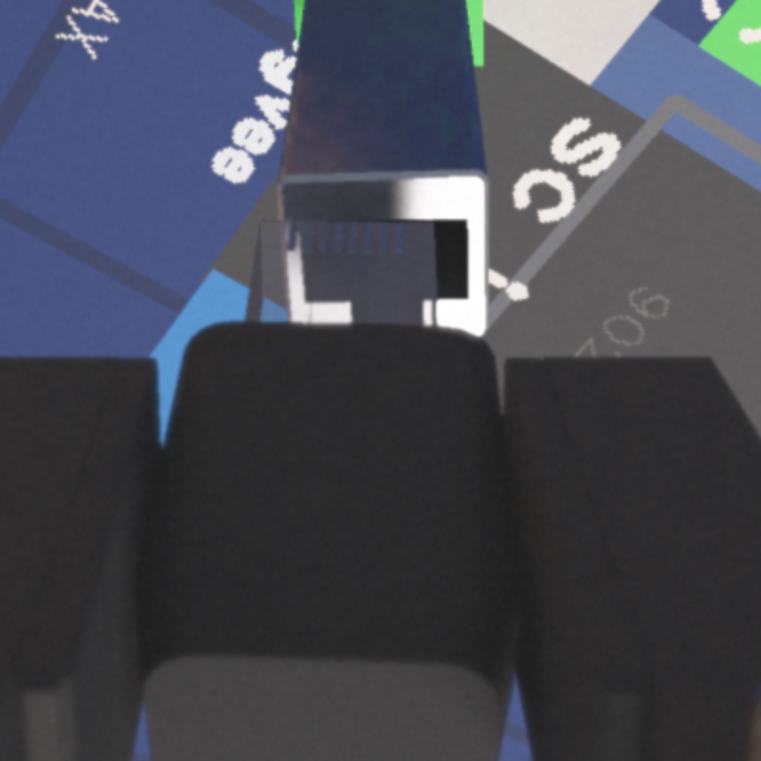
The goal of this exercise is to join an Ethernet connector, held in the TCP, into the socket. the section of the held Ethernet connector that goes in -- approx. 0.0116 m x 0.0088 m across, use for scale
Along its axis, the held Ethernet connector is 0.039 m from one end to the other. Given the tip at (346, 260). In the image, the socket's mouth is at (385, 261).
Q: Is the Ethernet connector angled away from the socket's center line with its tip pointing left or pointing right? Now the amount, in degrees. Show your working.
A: Tip at (346, 260)
30 mm back along its center line: (328, 594)
If it were straight, that would be at (328, 594)
The difference has a component of 0.0 px right
At about 20.33 px/mm, that's 0.0 / 20.33 = 0.0 mm
Its rear end leans asin(0.0 / 30) = 0° that way
So: 0°
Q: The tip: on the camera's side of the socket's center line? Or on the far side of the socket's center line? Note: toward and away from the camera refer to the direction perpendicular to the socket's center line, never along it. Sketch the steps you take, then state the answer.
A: Tip at (346, 260), socket at (385, 261)
Gap along the axis ≈ 3.5 mm
Pushed straight in, it lands at (348, 233)
Its miss has a component of 26.3 px towards the camera
Scale that way ≈ 11.95 px/mm
Offset = 26.3 / 11.95 = 2.2 mm
So: camera's side
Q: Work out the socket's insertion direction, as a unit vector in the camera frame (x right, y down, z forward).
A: [0.05, -0.47, 0.88]
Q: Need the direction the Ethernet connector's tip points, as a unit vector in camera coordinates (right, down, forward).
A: [0.05, -0.47, 0.88]
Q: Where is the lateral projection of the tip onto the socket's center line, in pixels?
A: (384, 289)
